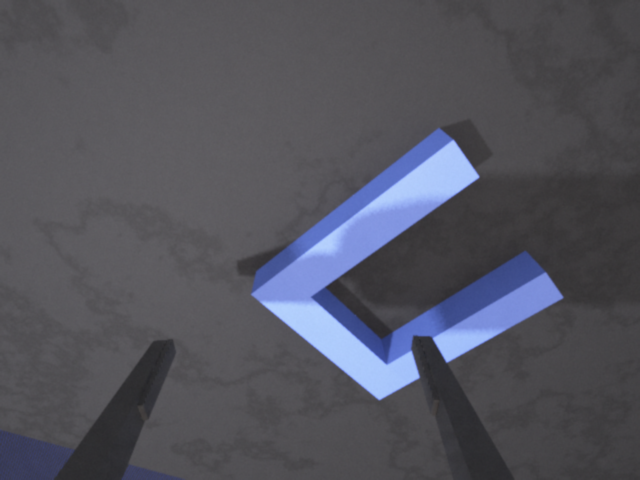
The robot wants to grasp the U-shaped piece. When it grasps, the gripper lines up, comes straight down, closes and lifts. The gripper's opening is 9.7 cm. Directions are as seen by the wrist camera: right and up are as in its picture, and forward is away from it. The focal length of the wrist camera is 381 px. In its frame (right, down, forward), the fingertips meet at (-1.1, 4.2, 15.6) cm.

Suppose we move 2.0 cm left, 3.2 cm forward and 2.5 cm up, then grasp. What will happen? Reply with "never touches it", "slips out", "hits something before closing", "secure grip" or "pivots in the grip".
secure grip
